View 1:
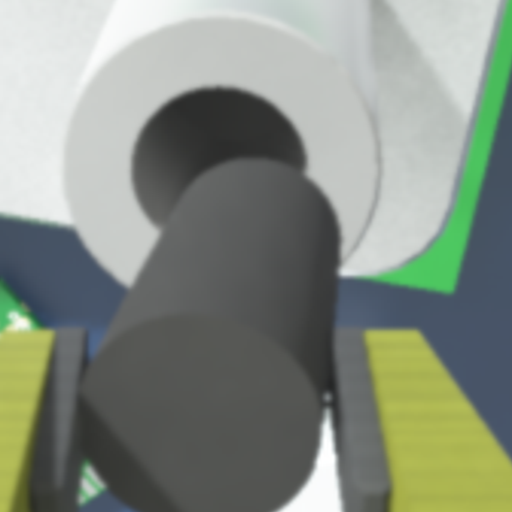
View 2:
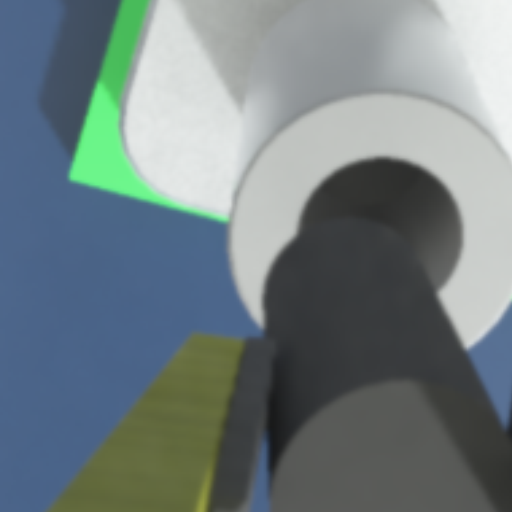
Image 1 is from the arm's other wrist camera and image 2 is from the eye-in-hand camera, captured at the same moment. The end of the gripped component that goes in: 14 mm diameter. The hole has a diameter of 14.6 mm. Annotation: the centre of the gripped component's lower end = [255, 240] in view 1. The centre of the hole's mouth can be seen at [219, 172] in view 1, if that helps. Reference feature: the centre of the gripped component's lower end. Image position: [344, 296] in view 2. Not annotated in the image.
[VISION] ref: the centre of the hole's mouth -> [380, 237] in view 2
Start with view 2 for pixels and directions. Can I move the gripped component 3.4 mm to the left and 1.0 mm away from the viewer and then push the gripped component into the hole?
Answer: No. That move goes the wrong way. Swing the gripped component's back end 4.2° to the left, pivoting on its tip. Move the gripped component 3.4 mm to the right and 1.0 mm away from the viewer. Then slide it straight in.
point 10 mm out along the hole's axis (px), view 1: [211, 217]
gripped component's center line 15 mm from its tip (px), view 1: [229, 325]
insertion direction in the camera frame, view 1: [0.08, -0.48, 0.87]
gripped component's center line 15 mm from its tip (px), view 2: [368, 386]
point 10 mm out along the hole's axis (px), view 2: [387, 282]
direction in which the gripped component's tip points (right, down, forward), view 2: [-0.17, -0.17, 0.97]
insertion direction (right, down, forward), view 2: [-0.09, -0.16, 0.98]
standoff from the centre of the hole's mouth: 14.1 mm
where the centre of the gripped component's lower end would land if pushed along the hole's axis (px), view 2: [340, 231]
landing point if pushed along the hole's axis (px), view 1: [262, 174]
